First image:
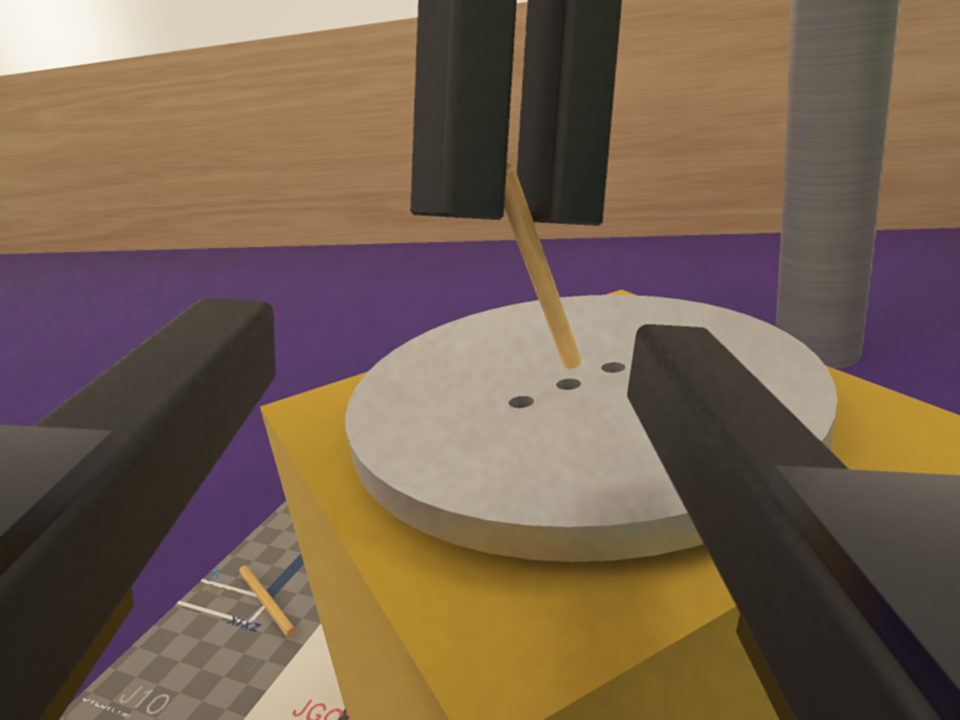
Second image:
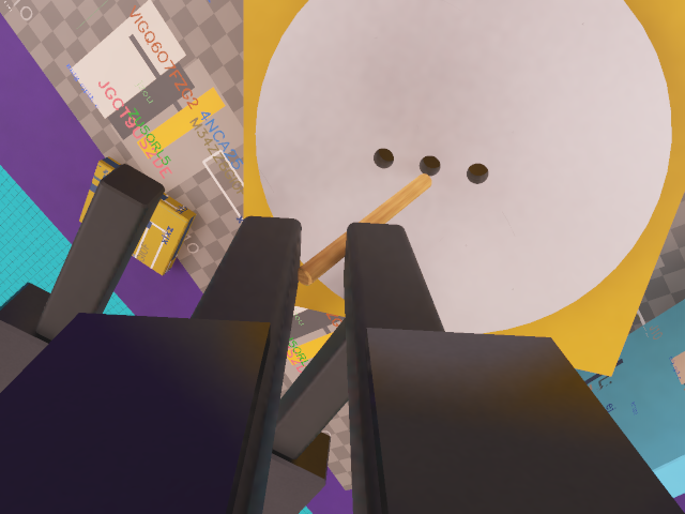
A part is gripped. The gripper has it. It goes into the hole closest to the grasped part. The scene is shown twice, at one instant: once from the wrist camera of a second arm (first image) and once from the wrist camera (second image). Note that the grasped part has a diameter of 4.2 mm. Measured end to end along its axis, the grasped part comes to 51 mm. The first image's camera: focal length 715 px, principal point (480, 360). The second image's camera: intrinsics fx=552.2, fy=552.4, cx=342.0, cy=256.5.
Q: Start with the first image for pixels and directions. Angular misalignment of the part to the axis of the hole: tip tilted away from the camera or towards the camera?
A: away
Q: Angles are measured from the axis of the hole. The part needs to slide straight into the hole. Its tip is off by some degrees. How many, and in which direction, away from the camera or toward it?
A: 19.7 degrees, away from the camera.
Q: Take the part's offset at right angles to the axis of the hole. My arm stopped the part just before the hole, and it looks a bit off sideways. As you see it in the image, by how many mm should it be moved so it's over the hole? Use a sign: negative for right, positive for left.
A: +1 mm
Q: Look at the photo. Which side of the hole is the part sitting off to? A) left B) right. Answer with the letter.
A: B
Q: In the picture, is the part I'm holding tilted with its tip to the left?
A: No
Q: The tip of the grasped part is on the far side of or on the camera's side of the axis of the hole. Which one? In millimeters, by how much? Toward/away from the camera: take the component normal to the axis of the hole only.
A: 2 mm to the camera's side
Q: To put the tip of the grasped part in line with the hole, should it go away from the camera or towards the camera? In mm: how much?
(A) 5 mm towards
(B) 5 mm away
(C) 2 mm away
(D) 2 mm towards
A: C
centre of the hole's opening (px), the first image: (568, 384)
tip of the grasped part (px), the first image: (572, 363)
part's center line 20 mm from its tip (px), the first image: (548, 297)
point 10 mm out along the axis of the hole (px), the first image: (565, 344)
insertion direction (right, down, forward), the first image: [0.12, 0.90, 0.42]
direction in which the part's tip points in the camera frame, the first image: [0.33, 0.68, 0.66]
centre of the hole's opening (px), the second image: (429, 165)
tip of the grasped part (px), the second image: (425, 180)
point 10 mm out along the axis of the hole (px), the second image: (424, 177)
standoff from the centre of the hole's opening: 6 mm
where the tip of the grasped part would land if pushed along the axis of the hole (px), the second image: (428, 173)
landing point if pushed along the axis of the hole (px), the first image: (574, 387)
